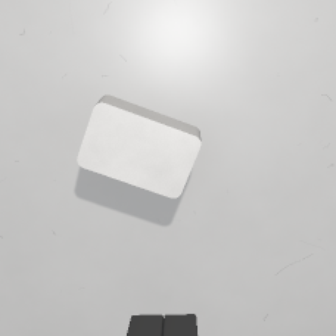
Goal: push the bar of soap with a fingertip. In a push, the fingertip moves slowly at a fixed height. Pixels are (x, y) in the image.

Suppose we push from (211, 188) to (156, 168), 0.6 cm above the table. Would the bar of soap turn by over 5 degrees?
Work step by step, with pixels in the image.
In the image, it goes mostly left.
The center of mass is at (140, 146).
The push's line passes below the center of mass.
Pushing left, below the center of mass, turns it clockwise.
Answer: Yes
